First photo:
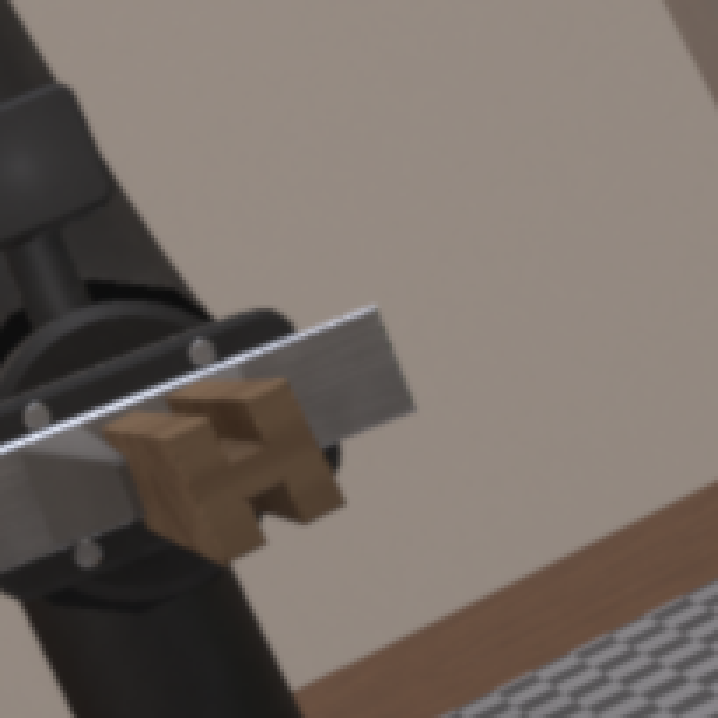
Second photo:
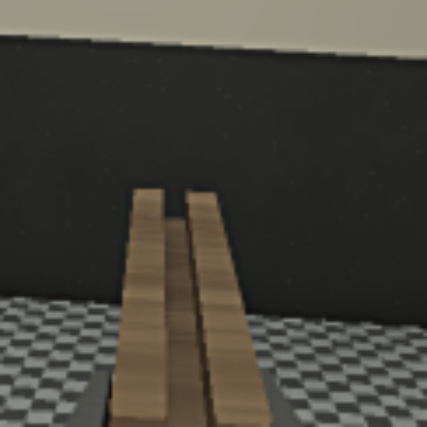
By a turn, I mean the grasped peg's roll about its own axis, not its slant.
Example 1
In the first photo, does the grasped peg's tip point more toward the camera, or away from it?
toward
